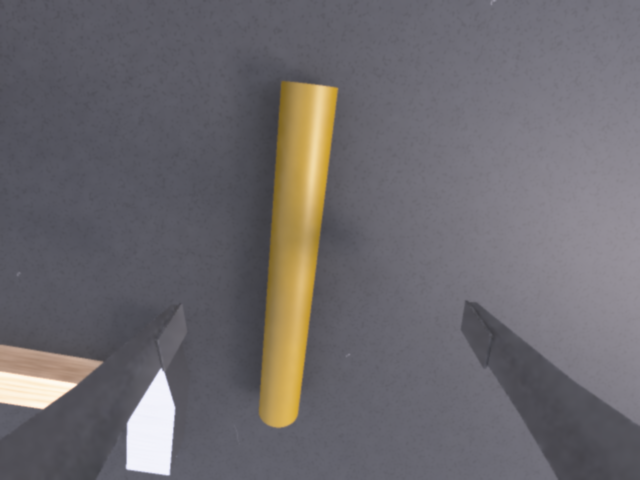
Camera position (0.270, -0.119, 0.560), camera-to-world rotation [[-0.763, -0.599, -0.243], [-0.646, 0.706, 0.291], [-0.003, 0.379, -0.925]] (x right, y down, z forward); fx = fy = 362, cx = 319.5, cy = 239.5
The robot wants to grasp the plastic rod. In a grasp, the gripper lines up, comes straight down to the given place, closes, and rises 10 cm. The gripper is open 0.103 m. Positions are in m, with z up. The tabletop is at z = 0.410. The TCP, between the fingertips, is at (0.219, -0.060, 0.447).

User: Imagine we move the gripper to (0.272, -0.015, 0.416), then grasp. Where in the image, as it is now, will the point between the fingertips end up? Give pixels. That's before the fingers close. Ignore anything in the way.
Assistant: (168, 278)

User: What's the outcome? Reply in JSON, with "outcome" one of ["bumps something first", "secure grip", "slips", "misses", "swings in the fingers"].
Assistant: {"outcome": "bumps something first"}
